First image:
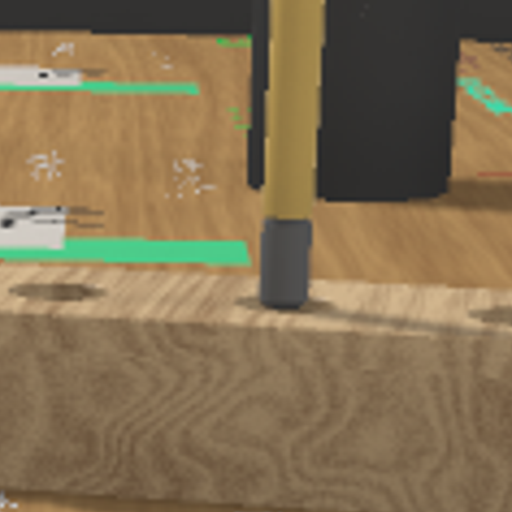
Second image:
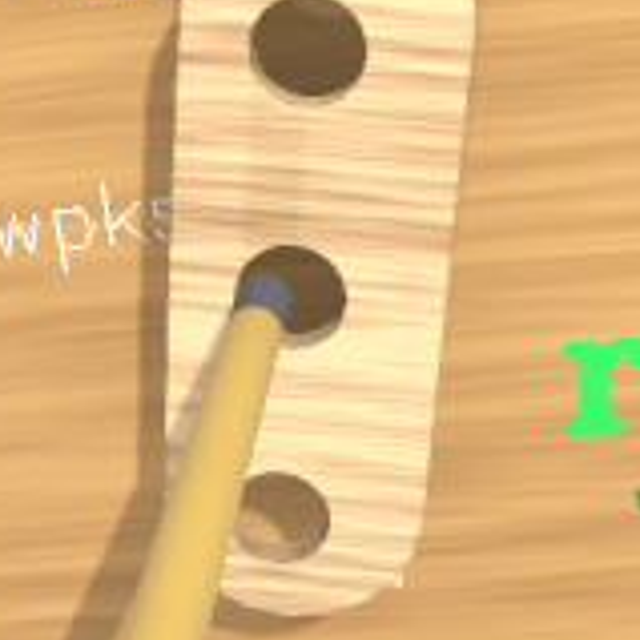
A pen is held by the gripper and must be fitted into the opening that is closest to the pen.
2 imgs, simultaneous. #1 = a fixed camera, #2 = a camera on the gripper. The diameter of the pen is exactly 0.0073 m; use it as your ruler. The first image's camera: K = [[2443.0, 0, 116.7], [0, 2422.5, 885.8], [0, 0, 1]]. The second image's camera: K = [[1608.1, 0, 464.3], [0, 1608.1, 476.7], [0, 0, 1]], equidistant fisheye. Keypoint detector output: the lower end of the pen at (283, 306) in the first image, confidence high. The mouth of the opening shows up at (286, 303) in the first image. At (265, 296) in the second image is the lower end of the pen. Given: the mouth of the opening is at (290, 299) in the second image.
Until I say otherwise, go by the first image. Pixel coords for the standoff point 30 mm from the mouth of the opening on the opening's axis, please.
(297, 90)
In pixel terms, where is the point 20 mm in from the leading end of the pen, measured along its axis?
(290, 165)
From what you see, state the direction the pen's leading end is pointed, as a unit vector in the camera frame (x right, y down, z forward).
[-0.02, 0.91, 0.41]
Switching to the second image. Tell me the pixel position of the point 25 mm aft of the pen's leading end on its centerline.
(241, 373)
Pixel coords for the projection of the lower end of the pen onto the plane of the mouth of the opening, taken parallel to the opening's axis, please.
(265, 295)
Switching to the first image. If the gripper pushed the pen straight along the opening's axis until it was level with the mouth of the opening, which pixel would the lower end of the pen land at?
(283, 307)
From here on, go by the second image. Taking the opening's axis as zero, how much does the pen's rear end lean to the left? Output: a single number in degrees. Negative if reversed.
0
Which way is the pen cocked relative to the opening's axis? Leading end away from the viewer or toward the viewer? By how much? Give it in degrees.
0°
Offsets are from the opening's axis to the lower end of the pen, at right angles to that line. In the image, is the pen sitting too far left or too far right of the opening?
Left
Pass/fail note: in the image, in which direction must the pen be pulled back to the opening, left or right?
Right
